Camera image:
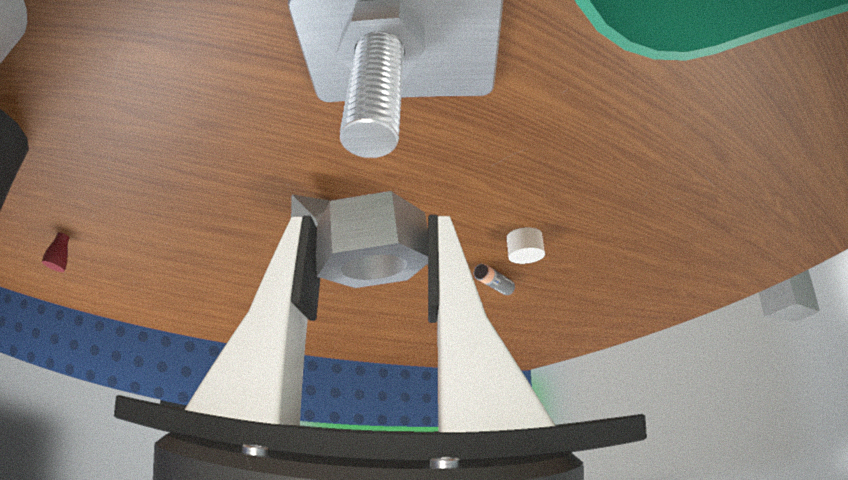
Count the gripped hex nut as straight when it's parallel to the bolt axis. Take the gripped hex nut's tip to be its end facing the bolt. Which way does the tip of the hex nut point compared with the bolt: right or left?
Left

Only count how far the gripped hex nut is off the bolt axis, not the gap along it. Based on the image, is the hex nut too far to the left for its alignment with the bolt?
No

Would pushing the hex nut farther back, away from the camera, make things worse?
Yes

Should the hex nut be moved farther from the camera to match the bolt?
No

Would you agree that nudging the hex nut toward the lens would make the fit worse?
No
